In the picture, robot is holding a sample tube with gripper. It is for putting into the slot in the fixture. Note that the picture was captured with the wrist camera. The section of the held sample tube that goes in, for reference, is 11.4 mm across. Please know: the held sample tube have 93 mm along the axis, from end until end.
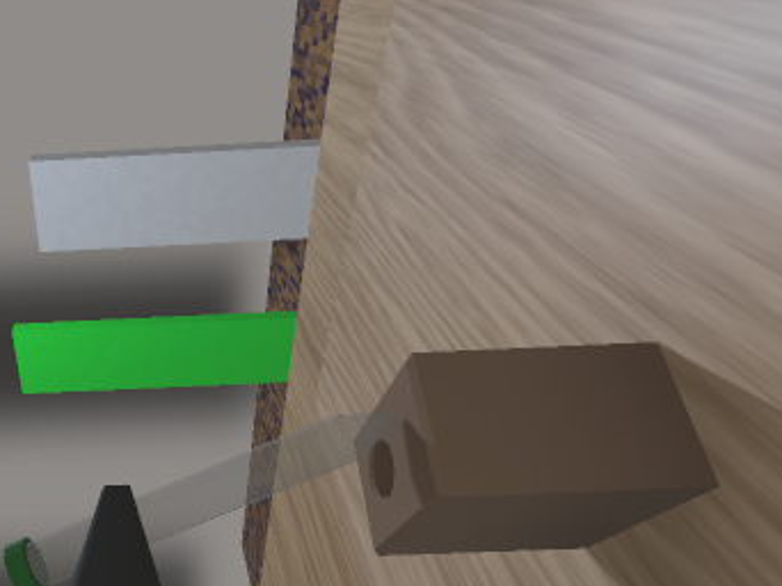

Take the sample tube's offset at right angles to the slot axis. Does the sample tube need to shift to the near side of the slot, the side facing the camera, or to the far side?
far
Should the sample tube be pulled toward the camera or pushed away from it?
pushed
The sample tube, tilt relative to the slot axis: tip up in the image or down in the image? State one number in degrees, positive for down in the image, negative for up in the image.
-21
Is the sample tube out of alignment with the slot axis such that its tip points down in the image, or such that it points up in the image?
up
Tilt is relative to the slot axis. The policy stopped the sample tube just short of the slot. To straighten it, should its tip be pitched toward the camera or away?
Its tip should be pitched away from the camera.
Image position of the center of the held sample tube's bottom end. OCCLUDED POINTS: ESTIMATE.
[391, 419]
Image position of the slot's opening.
[380, 470]
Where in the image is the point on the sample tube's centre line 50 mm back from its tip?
[183, 504]
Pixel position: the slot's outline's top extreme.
[380, 441]
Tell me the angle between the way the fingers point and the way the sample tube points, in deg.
82°
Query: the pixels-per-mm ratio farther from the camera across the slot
1.6
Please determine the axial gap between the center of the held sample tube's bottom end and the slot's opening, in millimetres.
2 mm
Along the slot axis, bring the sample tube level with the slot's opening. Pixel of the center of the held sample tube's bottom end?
[401, 418]
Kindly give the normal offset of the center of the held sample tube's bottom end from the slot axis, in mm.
17 mm
